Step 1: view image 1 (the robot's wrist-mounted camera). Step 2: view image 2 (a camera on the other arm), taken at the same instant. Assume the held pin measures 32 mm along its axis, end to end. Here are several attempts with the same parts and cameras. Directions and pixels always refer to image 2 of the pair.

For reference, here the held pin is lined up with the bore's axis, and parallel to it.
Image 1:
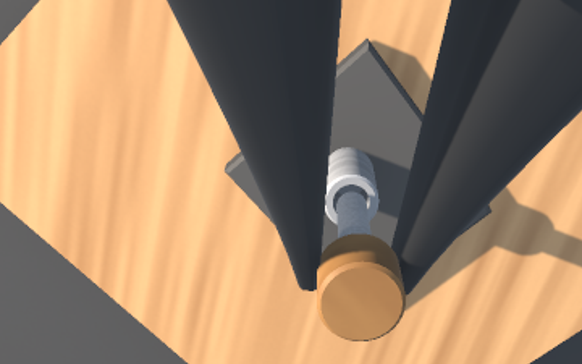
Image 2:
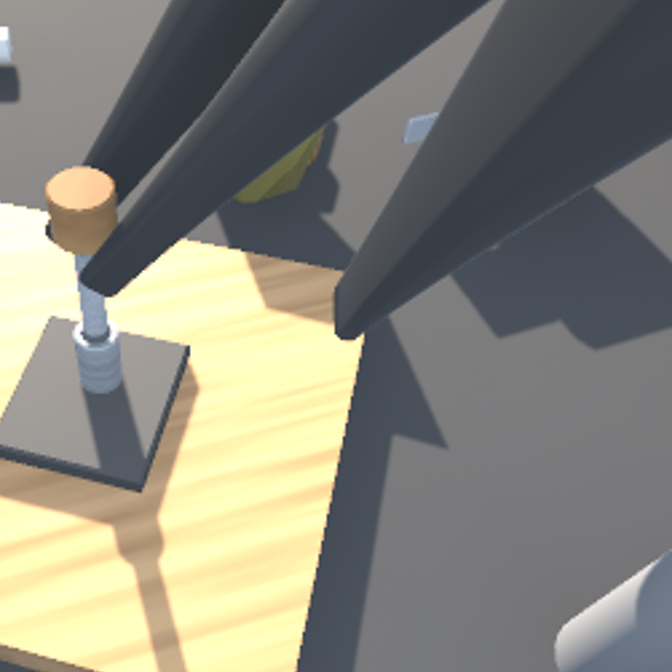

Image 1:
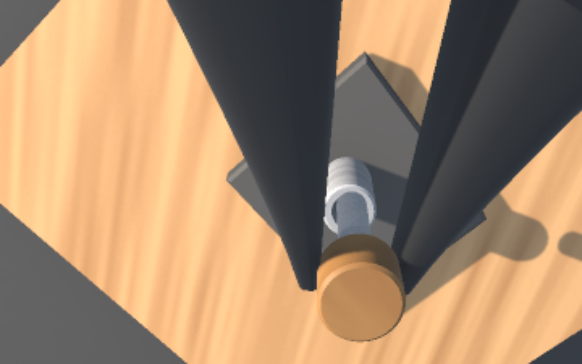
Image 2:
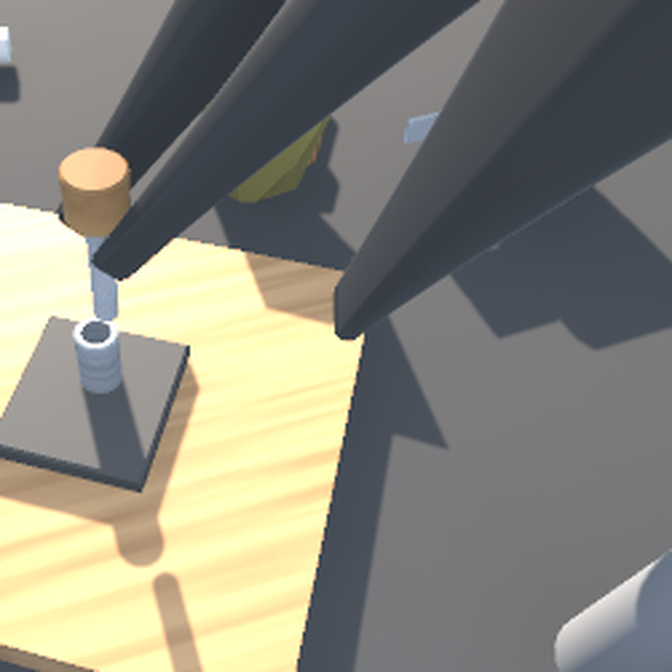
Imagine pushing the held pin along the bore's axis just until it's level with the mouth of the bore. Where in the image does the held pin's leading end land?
(107,327)
